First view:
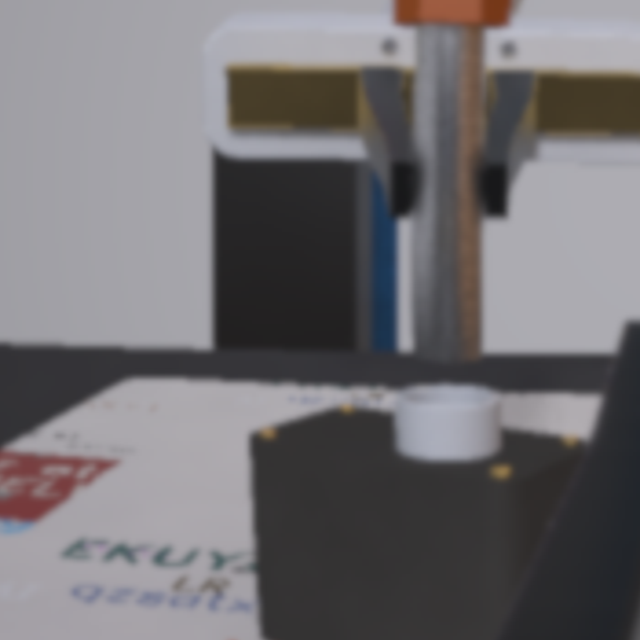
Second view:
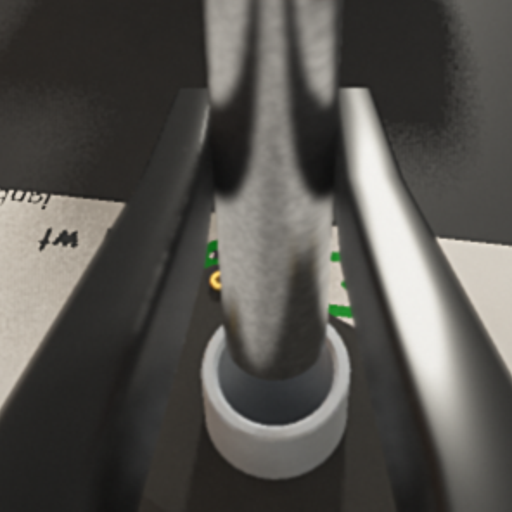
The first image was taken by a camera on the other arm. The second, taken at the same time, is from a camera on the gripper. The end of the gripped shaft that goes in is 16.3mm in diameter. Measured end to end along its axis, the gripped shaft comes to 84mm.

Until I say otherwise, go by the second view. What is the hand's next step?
It's lined up and straight, so push it straight in.
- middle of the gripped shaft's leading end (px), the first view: (447, 355)
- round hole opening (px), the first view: (448, 395)
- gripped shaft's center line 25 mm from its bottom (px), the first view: (447, 246)
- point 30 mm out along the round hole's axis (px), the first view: (448, 266)
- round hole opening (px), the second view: (275, 366)
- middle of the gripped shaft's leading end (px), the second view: (275, 332)
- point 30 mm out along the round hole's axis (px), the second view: (274, 250)
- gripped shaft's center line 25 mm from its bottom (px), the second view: (274, 229)
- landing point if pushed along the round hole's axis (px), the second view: (275, 365)
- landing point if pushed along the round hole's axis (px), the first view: (447, 395)
